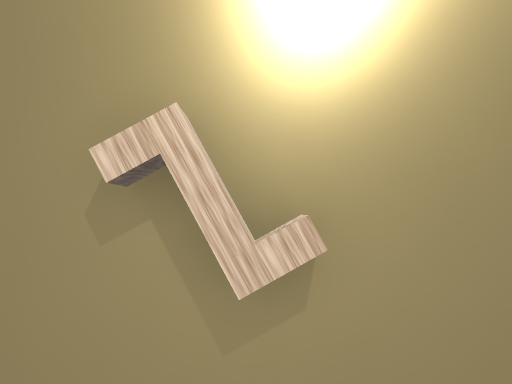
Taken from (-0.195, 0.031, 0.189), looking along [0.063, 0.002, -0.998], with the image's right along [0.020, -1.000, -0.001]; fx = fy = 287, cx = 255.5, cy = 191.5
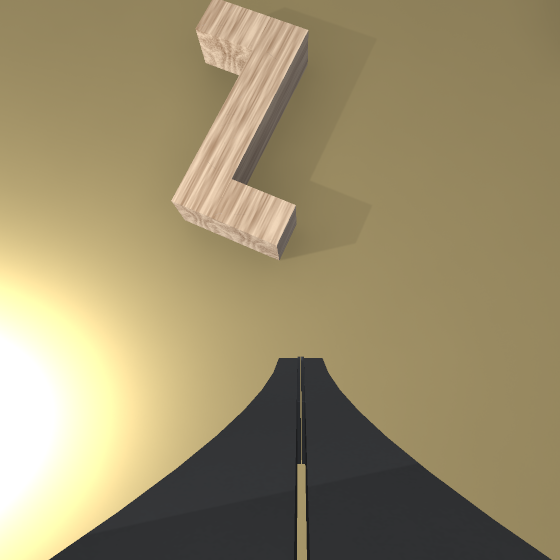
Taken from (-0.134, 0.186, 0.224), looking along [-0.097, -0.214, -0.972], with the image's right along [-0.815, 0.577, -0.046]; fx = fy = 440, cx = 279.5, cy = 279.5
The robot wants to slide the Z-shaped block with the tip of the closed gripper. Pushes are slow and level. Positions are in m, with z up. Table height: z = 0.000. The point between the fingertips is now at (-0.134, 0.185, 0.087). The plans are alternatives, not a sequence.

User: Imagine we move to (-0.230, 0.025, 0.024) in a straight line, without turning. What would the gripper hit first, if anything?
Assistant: The Z-shaped block

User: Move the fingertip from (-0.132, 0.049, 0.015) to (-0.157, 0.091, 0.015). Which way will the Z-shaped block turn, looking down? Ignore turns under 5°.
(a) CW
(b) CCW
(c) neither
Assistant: b

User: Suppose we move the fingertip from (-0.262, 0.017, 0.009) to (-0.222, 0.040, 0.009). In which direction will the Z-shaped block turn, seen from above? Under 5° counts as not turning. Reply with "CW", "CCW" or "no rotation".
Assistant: no rotation
